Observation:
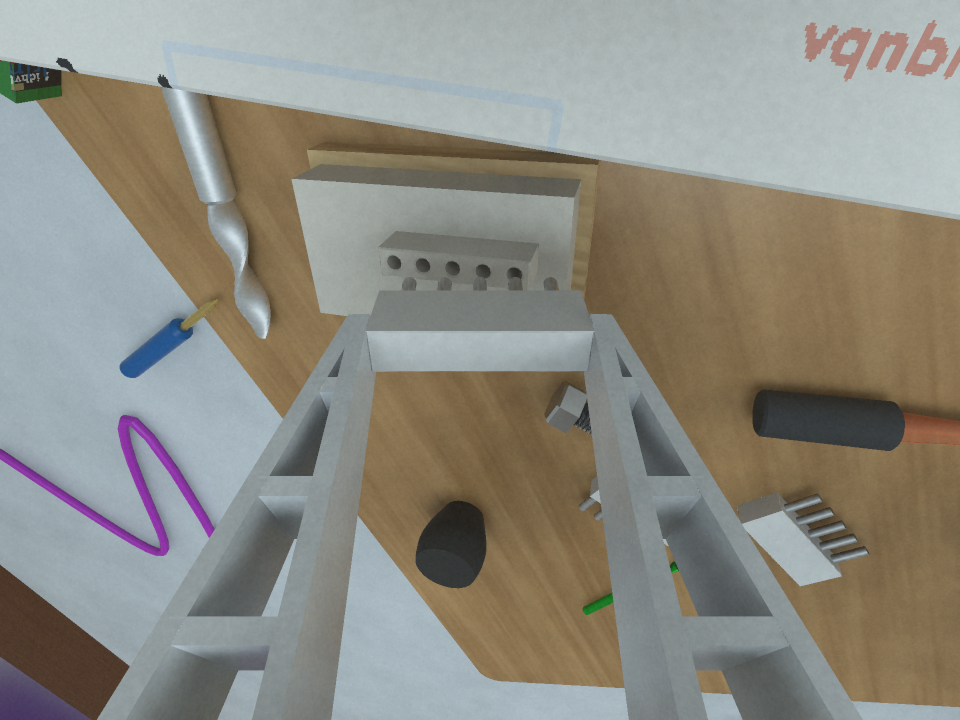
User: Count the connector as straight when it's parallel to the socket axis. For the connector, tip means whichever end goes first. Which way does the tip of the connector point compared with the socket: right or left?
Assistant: Left
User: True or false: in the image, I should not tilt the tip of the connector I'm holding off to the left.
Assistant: True
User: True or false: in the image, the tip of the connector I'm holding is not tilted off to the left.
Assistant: False
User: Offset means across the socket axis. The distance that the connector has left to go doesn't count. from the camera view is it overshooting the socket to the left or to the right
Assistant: to the right
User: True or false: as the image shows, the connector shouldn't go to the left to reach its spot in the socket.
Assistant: False
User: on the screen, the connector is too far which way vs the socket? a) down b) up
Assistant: b
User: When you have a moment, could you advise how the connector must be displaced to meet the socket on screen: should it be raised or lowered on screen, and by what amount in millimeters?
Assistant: Lowered, 3.0 mm
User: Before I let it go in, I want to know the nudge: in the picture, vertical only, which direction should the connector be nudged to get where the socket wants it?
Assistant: Down
